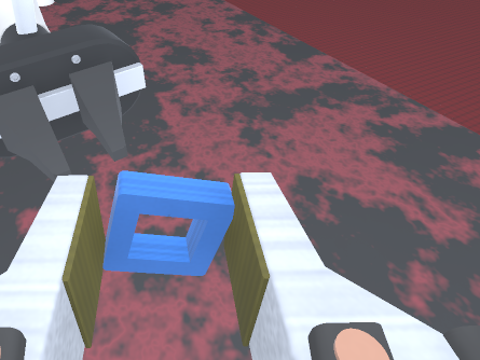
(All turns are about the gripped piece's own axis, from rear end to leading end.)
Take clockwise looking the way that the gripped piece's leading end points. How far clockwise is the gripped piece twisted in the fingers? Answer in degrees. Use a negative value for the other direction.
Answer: 14
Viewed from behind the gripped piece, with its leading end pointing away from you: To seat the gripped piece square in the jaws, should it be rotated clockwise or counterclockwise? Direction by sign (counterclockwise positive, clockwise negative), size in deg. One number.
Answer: 14
